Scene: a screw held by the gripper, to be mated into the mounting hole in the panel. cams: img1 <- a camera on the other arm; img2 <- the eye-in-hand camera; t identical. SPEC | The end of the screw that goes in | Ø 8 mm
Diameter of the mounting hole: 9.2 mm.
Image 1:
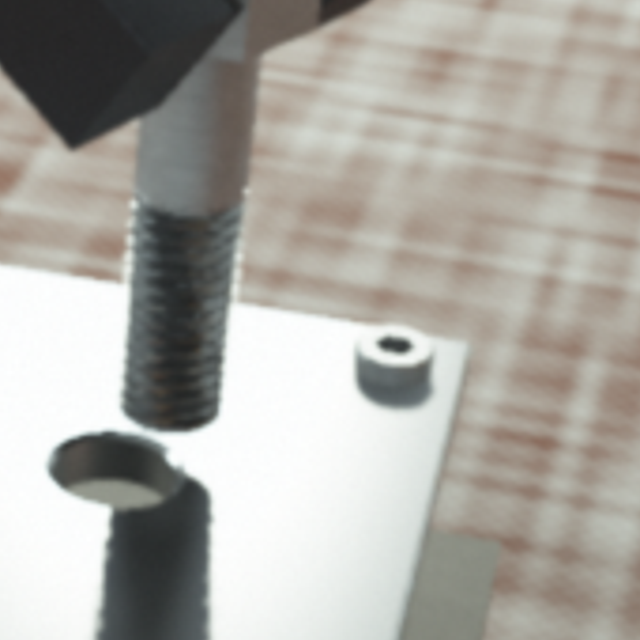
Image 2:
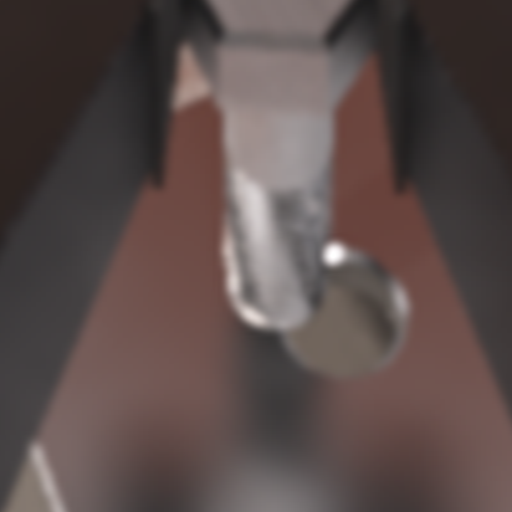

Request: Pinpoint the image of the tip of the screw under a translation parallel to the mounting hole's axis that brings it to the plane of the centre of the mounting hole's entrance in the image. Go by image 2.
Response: x=278, y=303

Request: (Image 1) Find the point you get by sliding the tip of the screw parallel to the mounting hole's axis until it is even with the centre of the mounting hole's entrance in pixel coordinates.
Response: x=165, y=444

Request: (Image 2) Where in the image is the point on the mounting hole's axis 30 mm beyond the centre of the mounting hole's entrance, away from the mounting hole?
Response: x=349, y=73

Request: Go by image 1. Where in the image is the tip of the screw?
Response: x=169, y=408

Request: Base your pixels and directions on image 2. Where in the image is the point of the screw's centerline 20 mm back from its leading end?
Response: x=278, y=124

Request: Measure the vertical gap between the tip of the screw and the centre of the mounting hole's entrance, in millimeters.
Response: 3 mm

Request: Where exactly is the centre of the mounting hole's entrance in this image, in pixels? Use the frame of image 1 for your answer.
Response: x=115, y=467

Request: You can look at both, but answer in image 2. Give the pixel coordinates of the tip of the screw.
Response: x=278, y=281

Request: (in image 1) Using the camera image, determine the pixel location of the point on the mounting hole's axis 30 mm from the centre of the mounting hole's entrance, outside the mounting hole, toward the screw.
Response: x=146, y=85

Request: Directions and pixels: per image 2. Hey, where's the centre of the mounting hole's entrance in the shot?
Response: x=342, y=312

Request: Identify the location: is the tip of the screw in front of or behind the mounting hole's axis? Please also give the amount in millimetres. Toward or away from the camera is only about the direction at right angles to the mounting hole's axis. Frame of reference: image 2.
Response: 0 mm

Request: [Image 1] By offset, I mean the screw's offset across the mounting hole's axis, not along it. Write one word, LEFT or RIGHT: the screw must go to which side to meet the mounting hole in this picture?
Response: LEFT

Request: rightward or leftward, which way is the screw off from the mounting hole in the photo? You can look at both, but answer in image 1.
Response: rightward
